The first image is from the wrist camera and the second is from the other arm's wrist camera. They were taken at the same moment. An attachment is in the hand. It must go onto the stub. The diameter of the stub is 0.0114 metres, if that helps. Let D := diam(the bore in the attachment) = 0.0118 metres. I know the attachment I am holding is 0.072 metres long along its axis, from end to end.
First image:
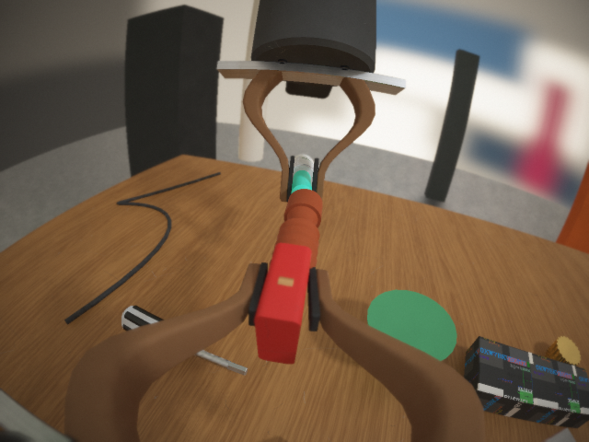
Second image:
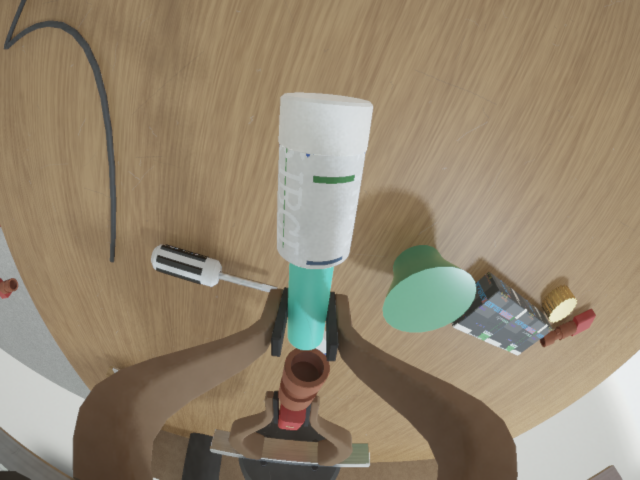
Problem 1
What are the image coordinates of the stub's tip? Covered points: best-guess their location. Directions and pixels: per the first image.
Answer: (301,196)
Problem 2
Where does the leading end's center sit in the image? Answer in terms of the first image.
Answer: (305,203)
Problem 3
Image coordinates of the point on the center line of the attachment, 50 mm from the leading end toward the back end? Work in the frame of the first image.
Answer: (288,286)
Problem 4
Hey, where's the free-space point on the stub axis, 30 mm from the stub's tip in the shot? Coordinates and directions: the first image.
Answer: (301,220)
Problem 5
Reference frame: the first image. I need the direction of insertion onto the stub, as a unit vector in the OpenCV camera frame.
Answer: [0.03, -0.42, 0.91]
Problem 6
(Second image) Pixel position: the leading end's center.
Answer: (307,366)
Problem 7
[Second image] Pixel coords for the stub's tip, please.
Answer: (304,339)
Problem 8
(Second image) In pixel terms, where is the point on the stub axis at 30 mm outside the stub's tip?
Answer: (301,384)
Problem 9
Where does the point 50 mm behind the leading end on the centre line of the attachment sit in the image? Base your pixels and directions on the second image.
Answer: (294,398)
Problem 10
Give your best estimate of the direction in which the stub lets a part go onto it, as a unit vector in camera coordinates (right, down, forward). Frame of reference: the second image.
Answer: [0.09, -0.84, -0.53]
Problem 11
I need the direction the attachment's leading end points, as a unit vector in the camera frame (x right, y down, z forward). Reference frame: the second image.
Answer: [0.17, -0.69, -0.70]
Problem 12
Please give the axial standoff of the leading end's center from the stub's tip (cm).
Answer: 1.37 cm
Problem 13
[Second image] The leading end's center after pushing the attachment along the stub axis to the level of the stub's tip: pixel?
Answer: (309,343)
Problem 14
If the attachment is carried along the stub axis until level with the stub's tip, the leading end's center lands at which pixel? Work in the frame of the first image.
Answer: (305,193)
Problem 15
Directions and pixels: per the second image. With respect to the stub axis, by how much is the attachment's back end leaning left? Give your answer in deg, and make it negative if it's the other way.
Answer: 6
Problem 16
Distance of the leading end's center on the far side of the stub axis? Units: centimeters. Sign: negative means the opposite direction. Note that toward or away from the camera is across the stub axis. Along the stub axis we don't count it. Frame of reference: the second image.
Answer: -0.15
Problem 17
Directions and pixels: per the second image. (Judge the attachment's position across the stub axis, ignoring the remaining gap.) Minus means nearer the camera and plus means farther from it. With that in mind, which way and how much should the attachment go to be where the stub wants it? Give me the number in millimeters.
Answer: +1.5 mm
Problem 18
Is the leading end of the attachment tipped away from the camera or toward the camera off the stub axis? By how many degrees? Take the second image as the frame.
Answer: toward, 13°
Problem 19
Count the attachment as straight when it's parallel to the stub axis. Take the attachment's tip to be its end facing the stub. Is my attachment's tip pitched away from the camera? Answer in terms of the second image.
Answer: No.
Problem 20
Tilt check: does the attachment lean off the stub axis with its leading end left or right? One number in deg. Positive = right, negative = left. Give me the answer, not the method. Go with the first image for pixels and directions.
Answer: 7
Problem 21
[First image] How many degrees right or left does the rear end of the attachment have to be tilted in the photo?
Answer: 7° right.
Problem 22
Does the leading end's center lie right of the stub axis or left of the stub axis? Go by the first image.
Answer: right
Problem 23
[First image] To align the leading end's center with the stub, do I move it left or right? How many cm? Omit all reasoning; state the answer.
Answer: left, 0.18 cm
